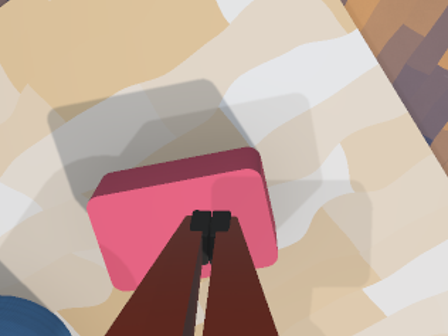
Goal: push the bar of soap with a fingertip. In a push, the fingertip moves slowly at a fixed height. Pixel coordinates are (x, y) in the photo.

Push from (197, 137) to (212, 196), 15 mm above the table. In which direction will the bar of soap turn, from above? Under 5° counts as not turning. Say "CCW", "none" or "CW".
CW
